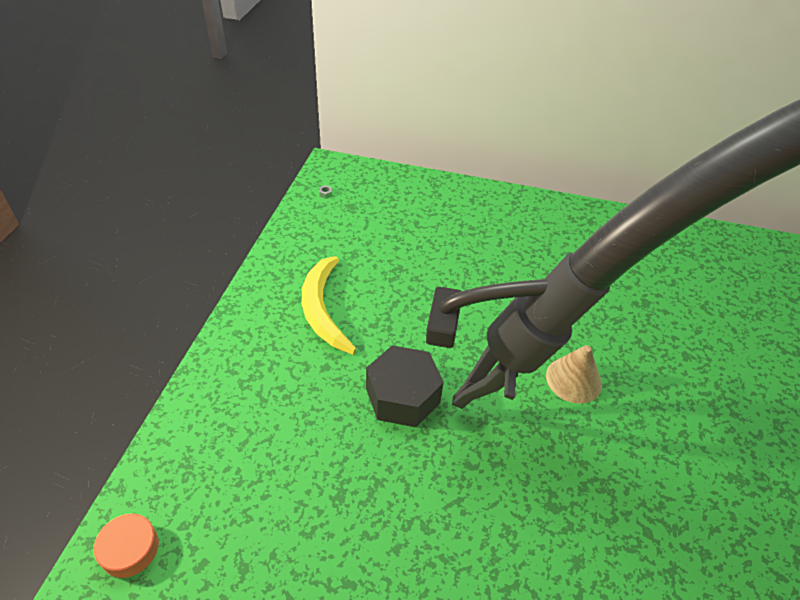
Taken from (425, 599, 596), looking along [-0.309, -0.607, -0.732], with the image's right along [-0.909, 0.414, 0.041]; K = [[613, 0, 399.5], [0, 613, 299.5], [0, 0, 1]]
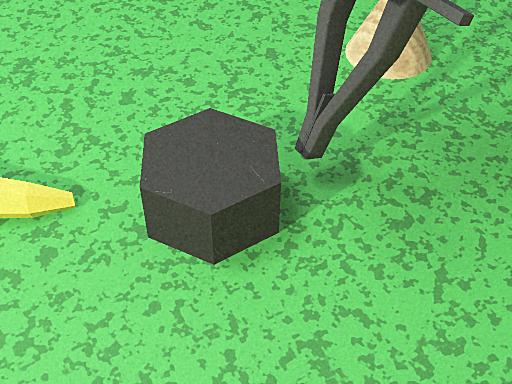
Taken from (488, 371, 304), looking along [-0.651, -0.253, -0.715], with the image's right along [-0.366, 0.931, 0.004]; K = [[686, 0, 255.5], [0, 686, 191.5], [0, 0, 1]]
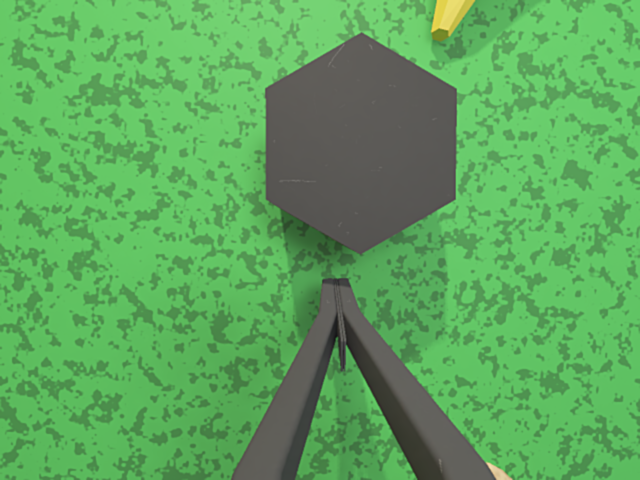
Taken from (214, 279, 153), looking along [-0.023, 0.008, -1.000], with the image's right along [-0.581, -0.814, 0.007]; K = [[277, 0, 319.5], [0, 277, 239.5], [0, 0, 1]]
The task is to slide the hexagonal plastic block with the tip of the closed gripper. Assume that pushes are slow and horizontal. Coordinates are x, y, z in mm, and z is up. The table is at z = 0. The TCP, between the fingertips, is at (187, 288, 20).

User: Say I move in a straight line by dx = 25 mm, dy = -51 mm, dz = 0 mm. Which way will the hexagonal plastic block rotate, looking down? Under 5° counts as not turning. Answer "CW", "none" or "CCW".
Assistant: CCW

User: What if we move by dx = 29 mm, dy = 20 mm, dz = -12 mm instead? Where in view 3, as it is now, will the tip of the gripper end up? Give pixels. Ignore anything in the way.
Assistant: (270, 263)
